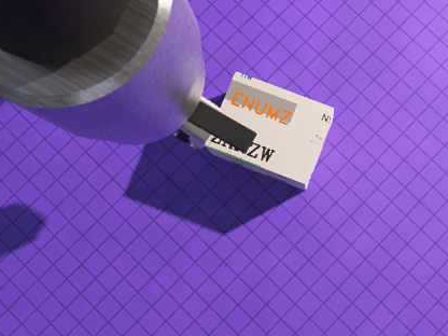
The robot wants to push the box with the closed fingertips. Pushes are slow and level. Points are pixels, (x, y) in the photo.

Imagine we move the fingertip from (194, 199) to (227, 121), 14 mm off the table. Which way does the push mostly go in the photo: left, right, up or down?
up

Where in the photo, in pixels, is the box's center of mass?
(271, 132)

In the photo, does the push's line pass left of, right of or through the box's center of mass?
Left of it

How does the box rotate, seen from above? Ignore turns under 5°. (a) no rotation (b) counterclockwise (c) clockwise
c
